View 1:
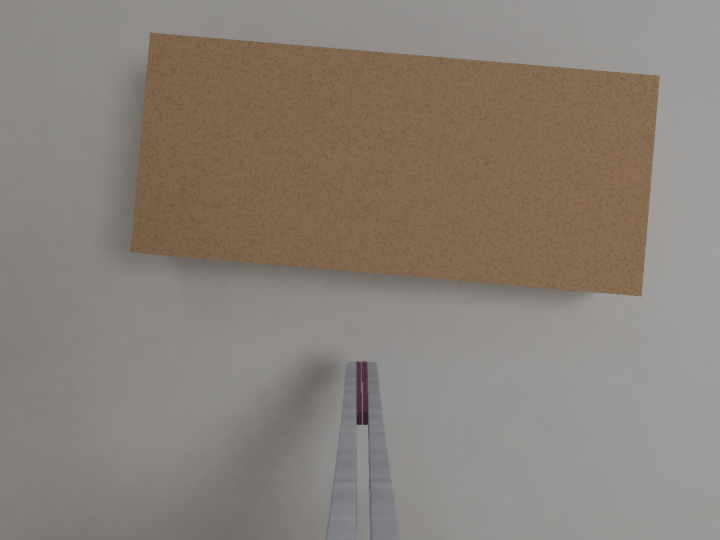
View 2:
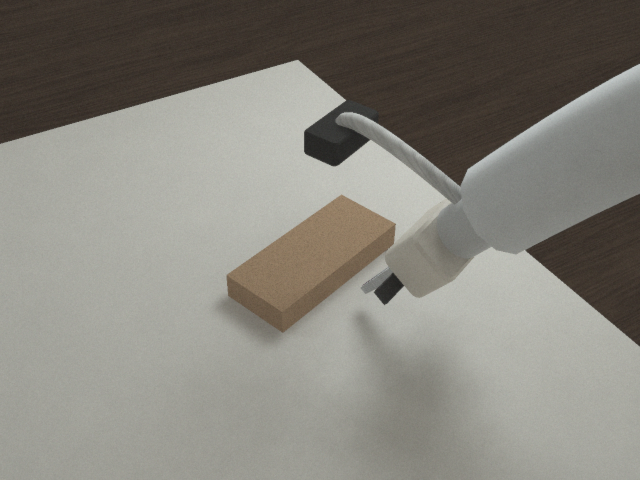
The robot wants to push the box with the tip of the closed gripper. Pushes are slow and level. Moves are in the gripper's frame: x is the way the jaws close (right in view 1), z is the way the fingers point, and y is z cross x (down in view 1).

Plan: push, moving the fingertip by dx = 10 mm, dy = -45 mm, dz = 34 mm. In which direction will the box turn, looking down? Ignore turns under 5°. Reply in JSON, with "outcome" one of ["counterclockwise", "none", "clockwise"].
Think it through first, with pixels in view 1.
The push goes from [361, 368] to [389, 205].
In view 1, it goes mostly up.
The center of mass is at [392, 173]. Projected to the push's height, it's at [393, 168].
The push's line passes through the center of mass.
Pushing up, through the center of mass, slides it with almost no turn.
Answer: {"outcome": "none"}
